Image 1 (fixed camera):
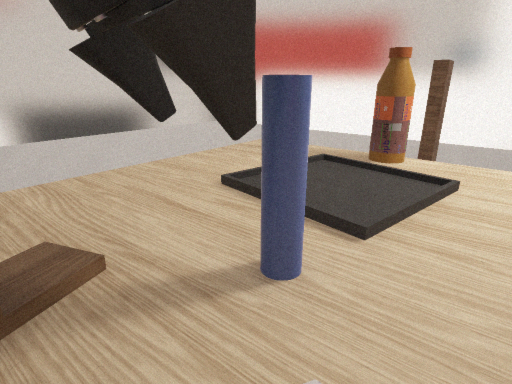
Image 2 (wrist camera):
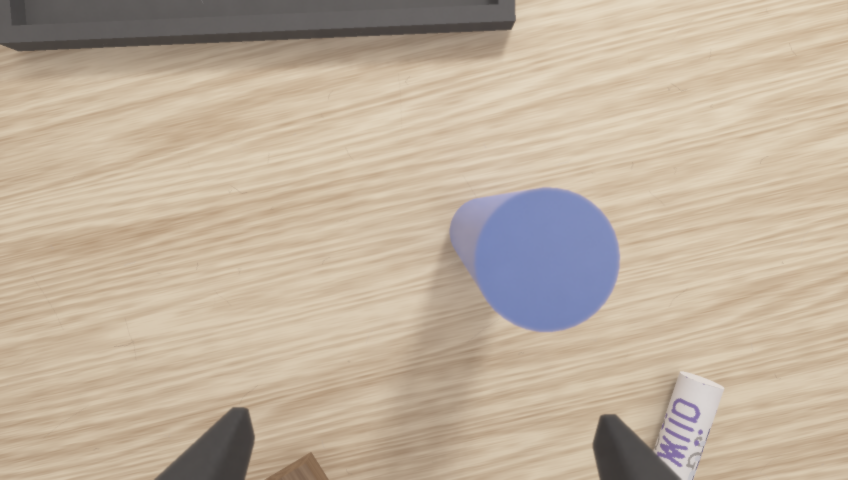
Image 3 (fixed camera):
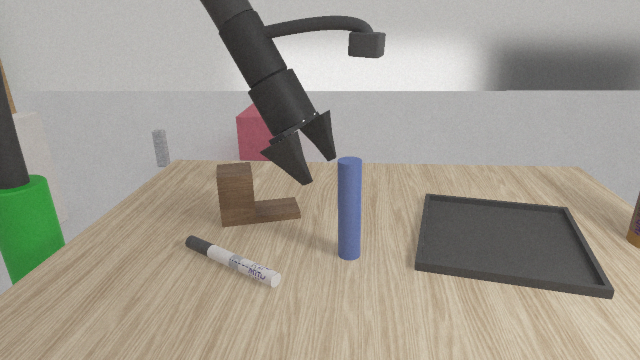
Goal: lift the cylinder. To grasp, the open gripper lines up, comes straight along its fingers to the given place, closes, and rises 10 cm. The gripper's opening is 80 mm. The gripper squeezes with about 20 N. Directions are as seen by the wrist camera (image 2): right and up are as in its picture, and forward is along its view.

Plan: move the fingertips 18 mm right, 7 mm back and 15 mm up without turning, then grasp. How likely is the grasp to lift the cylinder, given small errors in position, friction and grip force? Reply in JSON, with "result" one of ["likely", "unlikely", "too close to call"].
{"result": "unlikely"}
